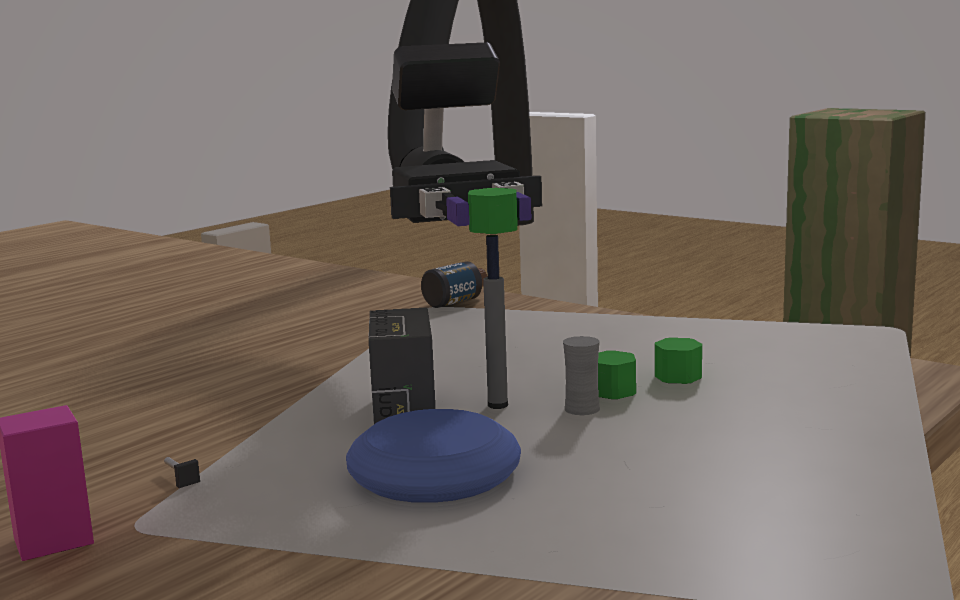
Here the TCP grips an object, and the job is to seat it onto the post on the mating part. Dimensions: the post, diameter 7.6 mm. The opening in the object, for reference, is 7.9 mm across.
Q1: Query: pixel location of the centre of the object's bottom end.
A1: (493, 229)

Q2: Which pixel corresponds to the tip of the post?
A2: (492, 235)

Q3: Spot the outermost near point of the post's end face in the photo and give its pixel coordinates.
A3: (492, 236)

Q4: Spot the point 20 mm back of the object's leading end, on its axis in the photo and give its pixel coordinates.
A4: (492, 197)

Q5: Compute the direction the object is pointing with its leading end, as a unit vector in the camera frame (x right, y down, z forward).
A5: [0.04, 0.97, 0.25]

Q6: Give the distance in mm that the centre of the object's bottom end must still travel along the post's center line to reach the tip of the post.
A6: 4 mm

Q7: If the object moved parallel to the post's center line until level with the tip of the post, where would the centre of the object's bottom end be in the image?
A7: (493, 234)

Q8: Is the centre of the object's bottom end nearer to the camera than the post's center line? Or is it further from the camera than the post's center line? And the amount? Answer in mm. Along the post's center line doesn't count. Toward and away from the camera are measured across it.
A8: Hard to tell from this view: somewhere between 4 mm nearer and 9 mm further. I'd look again from closer, or from another side.
